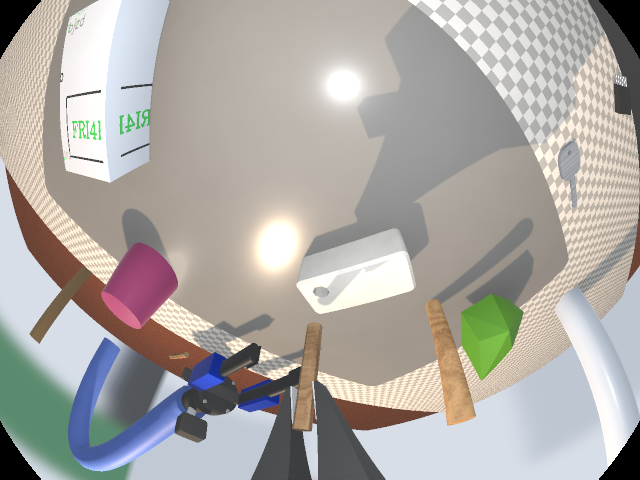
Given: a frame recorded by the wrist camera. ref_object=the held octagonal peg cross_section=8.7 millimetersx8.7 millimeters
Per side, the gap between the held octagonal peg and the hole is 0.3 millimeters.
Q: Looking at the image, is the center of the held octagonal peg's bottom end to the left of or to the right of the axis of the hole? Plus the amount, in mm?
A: left, 1 mm

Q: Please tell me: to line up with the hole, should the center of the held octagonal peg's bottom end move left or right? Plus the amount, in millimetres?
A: right, 1 mm

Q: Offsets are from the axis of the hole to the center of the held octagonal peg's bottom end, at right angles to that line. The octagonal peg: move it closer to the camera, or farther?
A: Closer

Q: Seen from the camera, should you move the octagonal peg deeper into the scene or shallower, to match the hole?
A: Shallower
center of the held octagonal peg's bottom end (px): [314, 326]
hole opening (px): [321, 292]
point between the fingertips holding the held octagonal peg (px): [305, 386]
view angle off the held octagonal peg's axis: 57°
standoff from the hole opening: 13 mm
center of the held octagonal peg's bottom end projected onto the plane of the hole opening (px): [316, 309]
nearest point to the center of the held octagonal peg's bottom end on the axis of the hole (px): [319, 309]
